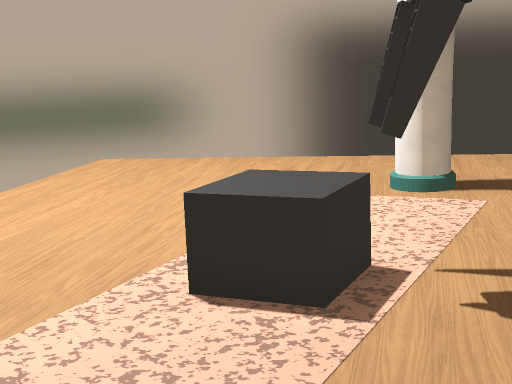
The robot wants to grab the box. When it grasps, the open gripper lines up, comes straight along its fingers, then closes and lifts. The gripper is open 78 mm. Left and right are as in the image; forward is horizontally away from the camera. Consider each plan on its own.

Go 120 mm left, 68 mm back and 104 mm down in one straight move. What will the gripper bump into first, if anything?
The box

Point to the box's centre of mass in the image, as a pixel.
(283, 230)

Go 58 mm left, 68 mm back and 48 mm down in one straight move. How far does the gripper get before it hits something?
About 77 mm

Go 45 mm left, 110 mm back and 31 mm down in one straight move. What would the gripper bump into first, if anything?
Nothing

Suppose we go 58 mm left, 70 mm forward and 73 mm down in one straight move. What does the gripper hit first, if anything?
The box
